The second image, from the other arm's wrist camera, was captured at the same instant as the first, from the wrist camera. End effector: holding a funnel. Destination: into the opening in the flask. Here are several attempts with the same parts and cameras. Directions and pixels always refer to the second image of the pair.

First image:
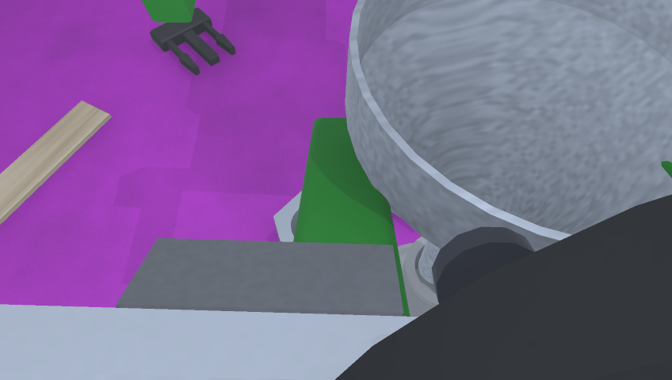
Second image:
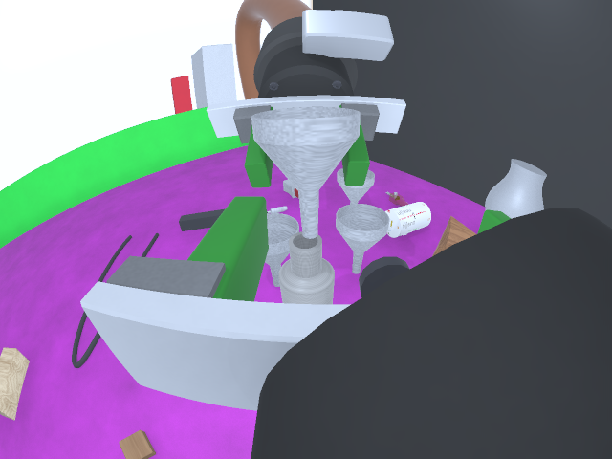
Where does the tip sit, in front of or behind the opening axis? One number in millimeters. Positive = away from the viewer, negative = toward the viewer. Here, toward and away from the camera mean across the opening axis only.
1.3

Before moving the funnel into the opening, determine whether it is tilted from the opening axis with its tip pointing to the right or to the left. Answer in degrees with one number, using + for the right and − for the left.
1

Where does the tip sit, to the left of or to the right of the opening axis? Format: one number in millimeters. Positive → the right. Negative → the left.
2.8

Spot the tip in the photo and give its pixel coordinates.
(310, 234)

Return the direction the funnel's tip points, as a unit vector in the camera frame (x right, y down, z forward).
[0.04, 0.82, 0.58]

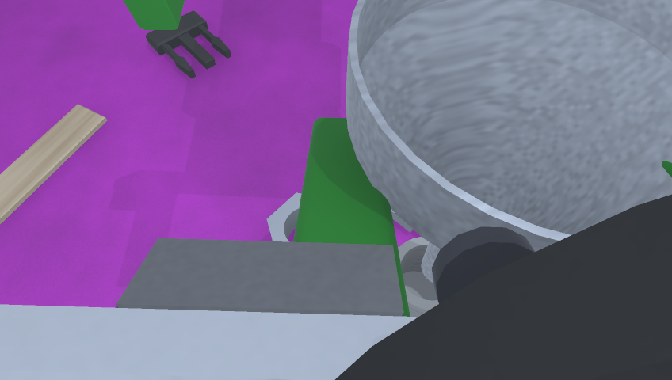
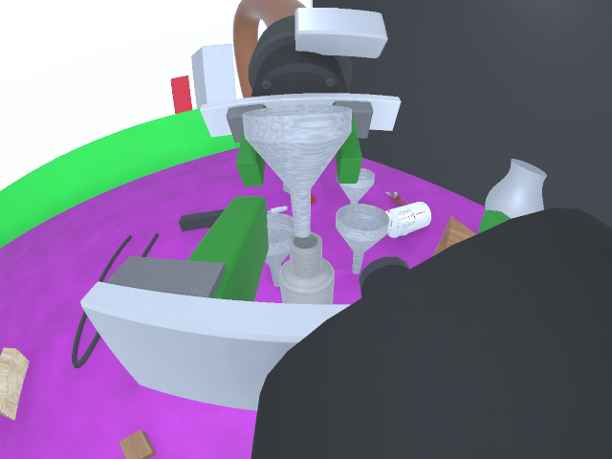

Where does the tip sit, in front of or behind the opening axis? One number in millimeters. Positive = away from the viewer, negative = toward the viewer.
0.7

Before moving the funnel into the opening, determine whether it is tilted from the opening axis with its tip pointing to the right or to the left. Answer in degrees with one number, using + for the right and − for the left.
0

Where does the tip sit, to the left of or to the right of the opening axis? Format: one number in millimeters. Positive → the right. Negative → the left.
-1.4

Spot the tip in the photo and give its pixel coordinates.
(302, 233)

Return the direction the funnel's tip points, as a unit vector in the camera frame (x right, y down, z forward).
[0.03, 0.82, 0.58]

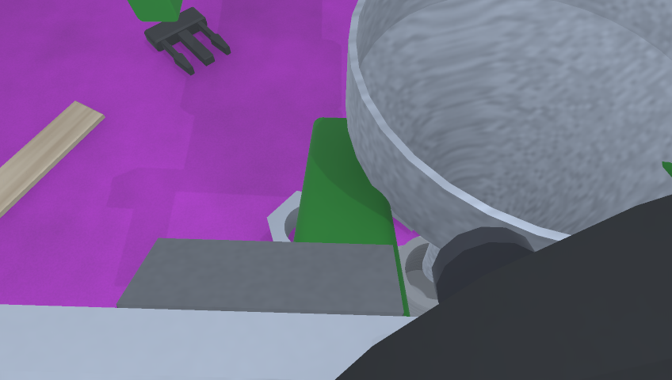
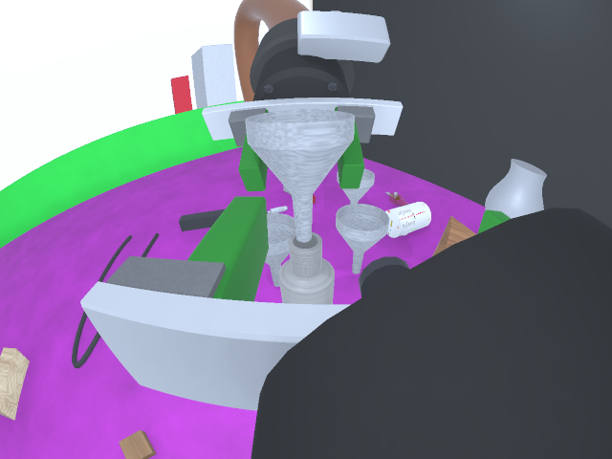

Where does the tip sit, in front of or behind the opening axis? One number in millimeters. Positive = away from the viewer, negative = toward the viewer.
0.1

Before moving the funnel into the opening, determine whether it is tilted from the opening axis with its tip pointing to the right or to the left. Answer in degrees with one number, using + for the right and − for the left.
0

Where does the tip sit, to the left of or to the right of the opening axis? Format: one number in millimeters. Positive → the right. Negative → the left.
-0.8

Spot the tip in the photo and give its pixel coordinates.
(303, 237)

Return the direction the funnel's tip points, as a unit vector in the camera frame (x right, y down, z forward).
[0.02, 0.82, 0.58]
